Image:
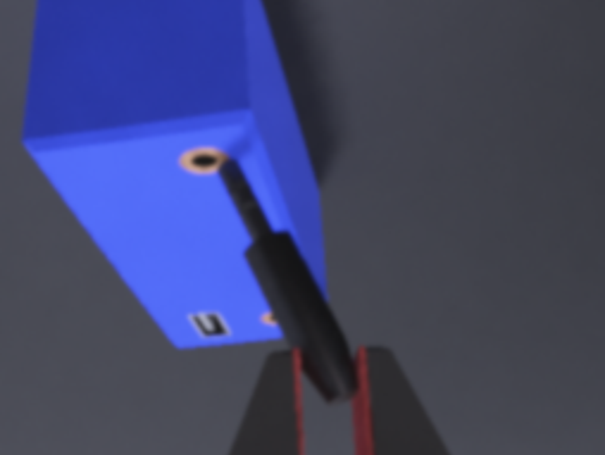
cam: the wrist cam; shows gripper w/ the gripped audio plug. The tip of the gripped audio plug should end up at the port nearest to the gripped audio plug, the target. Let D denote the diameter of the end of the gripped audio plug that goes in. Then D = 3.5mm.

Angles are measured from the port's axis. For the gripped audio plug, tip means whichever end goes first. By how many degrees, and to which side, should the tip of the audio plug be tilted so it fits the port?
21.9° to the right
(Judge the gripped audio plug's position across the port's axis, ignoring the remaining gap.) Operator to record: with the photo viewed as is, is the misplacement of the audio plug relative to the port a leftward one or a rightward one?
Rightward
